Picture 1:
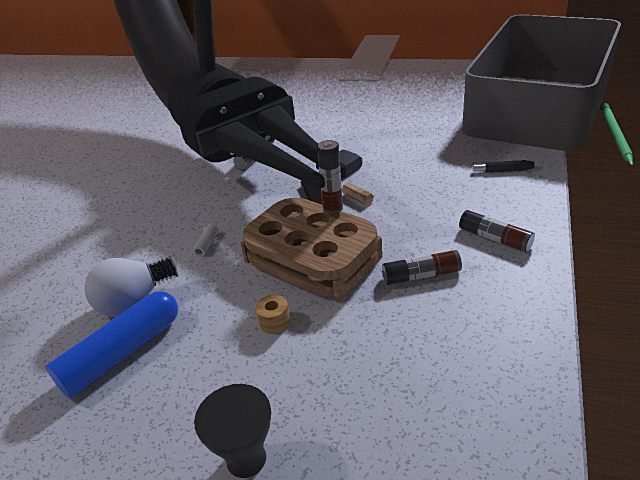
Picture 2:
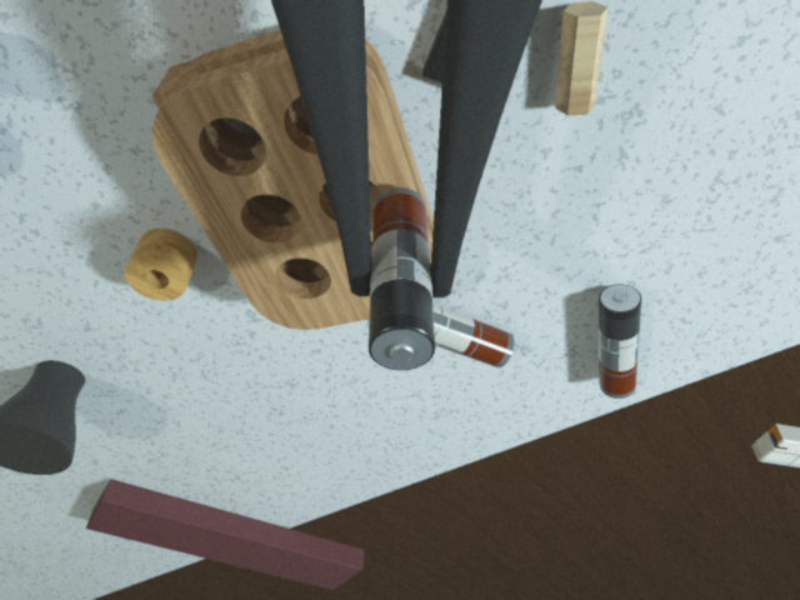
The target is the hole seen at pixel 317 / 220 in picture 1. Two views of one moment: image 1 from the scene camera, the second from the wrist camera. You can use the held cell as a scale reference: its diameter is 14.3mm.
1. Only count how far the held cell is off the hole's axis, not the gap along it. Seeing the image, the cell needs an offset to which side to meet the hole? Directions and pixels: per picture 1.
The left
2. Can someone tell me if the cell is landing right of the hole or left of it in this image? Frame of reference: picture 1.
It's landing right of it.
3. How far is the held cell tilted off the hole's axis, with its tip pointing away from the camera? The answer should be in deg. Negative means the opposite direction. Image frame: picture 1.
-1
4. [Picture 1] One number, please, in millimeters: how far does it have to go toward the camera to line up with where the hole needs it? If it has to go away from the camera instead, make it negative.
+7.3 mm
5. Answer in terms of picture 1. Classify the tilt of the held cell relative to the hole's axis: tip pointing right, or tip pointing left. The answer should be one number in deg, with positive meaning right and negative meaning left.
-1
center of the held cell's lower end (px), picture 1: (333, 208)
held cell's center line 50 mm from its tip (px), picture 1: (327, 144)
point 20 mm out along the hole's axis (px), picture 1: (314, 196)
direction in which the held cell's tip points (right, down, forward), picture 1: [0.08, 0.80, 0.60]
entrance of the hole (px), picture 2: (350, 200)
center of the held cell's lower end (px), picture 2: (400, 209)
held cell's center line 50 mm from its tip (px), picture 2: (401, 350)
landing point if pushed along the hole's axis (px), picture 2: (400, 202)
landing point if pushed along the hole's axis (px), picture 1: (333, 212)
